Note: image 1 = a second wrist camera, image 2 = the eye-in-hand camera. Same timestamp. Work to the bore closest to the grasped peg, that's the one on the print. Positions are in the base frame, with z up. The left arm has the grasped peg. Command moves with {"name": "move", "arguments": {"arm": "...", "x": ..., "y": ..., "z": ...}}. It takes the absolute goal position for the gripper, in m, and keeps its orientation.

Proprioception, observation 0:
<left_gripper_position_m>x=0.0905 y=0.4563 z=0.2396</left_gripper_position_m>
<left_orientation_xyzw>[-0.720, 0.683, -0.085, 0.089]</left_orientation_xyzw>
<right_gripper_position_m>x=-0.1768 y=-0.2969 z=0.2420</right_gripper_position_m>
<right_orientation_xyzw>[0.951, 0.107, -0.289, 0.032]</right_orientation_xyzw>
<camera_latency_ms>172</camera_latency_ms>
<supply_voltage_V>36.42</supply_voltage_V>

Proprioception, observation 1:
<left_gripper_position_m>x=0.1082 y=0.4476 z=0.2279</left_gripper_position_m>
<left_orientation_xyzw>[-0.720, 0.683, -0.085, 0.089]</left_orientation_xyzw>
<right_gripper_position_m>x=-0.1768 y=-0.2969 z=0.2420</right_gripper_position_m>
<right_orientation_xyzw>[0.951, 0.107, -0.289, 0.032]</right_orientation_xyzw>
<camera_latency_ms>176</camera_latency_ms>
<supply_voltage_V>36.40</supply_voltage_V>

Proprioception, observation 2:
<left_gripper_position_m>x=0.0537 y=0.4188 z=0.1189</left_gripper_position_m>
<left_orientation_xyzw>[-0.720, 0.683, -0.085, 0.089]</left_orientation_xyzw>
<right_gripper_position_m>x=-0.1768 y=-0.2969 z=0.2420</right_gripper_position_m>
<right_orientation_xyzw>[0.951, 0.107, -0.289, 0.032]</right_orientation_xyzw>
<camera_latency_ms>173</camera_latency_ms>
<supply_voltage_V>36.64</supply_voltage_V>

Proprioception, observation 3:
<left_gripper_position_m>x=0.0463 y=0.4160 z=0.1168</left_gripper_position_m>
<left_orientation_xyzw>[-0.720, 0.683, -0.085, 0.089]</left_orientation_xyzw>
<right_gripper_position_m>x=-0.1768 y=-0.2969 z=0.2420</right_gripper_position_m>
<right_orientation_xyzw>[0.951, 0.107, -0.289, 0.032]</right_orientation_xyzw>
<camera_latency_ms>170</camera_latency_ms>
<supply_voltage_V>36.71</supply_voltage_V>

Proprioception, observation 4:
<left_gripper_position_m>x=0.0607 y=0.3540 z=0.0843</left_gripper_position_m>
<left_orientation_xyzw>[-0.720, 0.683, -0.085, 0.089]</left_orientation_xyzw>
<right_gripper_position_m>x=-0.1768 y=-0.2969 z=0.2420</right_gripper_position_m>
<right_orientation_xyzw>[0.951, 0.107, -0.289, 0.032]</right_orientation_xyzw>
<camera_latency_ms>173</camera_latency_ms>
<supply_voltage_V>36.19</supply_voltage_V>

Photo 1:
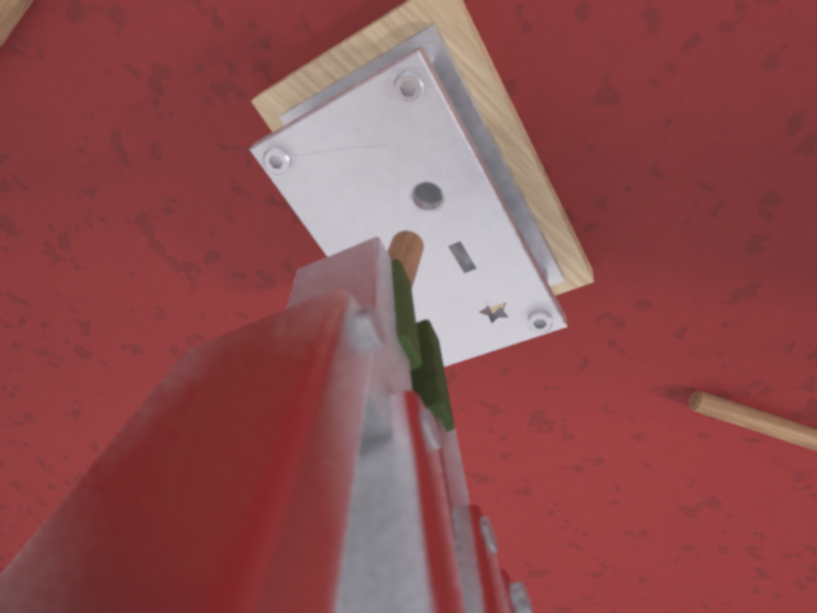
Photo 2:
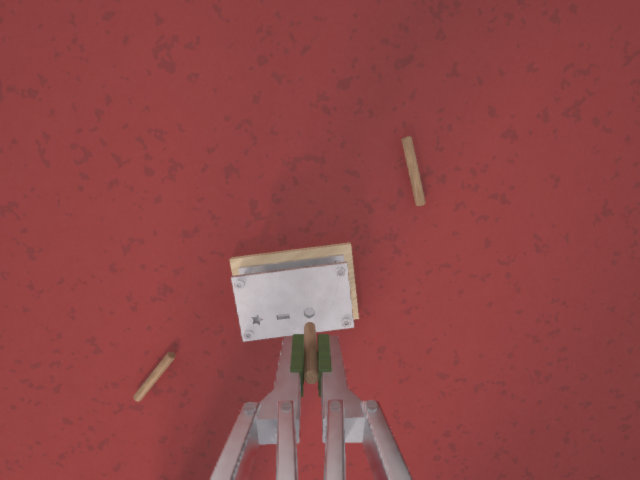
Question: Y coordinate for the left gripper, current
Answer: 0.3540
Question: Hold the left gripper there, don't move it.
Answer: {"name": "move", "arguments": {"arm": "left", "x": 0.0607, "y": 0.3540, "z": 0.0843}}
